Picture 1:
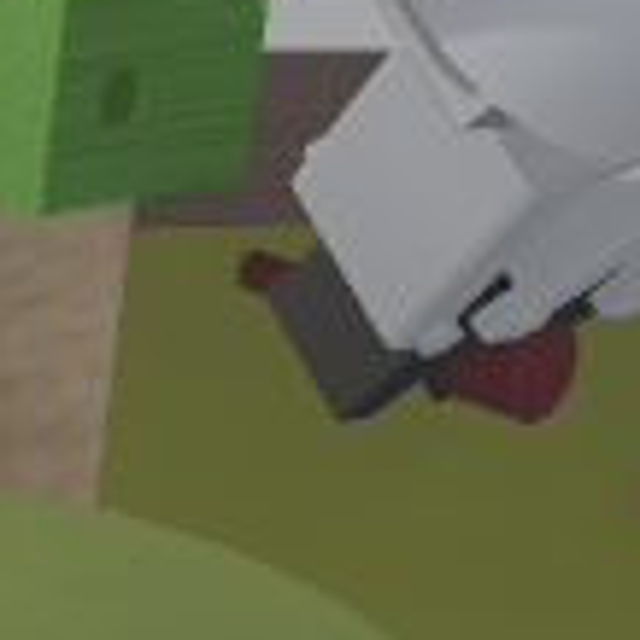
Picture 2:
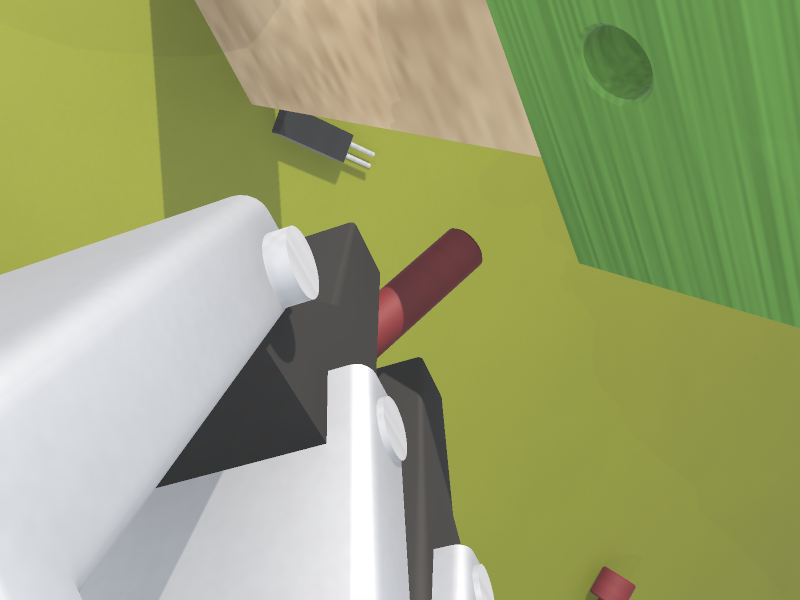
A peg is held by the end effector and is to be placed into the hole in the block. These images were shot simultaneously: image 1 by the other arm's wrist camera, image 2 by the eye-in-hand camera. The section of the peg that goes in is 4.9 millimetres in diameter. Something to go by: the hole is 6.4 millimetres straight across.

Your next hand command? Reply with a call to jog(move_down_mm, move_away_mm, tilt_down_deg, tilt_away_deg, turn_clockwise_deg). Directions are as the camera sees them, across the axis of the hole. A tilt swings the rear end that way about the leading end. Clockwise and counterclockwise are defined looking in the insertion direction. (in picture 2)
jog(-3.3, -27.4, 0, -1, 0)
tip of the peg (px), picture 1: [248, 268]
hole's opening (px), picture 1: [122, 98]
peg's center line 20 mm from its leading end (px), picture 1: [393, 318]
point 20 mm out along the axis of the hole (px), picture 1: [268, 141]
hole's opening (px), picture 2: [613, 66]
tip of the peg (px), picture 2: [467, 245]
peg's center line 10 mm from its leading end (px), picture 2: [399, 305]
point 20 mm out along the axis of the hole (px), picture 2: [435, 220]
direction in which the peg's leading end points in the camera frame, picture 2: [0.70, -0.62, 0.34]
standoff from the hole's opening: 6.0 mm
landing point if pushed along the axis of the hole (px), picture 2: [505, 210]
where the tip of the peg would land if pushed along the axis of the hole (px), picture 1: [207, 254]
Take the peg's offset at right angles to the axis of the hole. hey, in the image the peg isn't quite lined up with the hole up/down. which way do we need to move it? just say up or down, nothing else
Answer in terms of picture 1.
up
